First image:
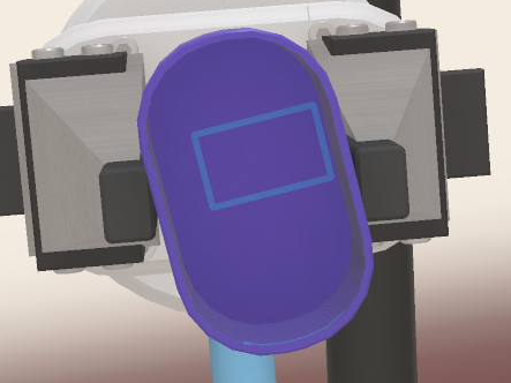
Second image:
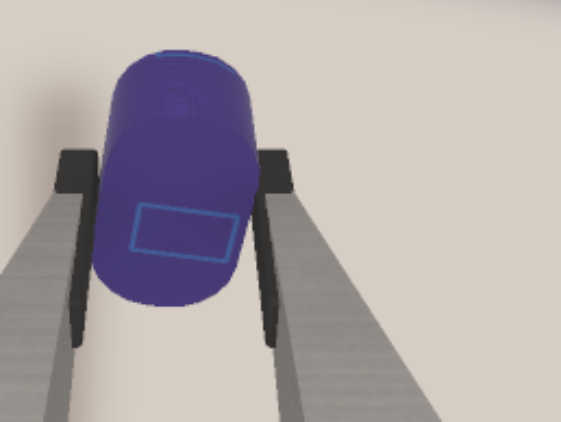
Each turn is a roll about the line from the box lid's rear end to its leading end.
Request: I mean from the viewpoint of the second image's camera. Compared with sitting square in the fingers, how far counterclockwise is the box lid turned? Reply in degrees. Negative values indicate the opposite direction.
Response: -10

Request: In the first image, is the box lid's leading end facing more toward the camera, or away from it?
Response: Toward

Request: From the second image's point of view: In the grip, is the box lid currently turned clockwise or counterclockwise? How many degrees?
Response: Clockwise, 10 deg

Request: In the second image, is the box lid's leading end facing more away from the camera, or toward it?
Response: Away

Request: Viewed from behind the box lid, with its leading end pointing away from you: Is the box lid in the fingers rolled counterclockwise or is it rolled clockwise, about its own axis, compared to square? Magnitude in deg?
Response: Clockwise, 10 deg

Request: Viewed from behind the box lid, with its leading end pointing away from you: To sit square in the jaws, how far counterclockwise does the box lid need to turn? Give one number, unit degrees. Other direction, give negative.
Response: +10
